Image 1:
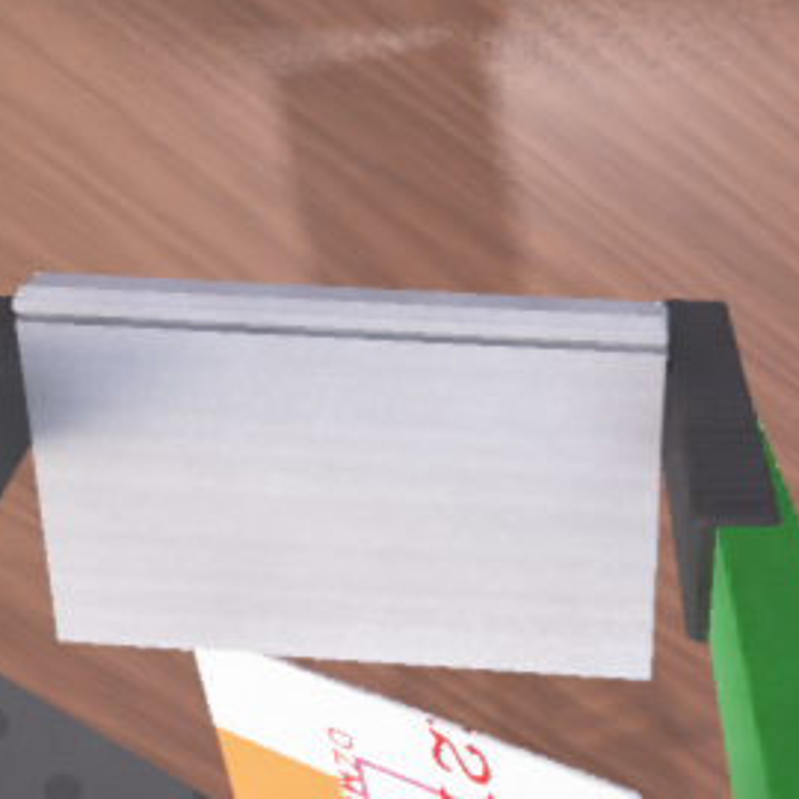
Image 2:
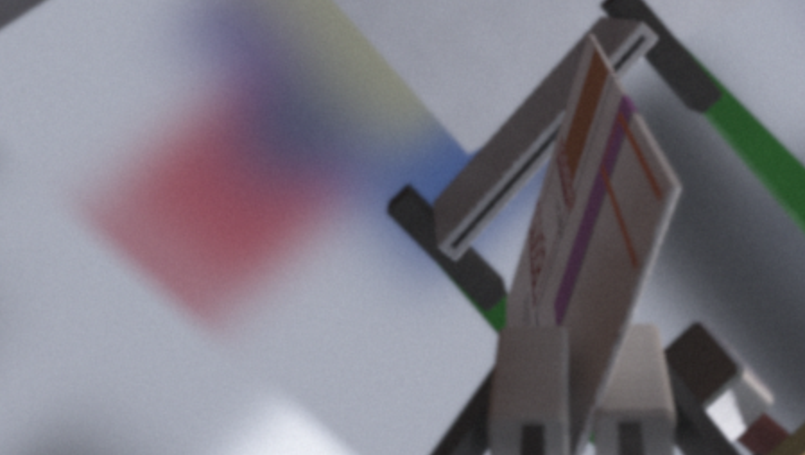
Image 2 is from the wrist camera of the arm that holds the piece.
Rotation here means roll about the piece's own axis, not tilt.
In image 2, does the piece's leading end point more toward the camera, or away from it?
Away

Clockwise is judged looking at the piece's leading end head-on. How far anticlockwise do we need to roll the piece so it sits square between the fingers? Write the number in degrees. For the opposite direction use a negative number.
-19
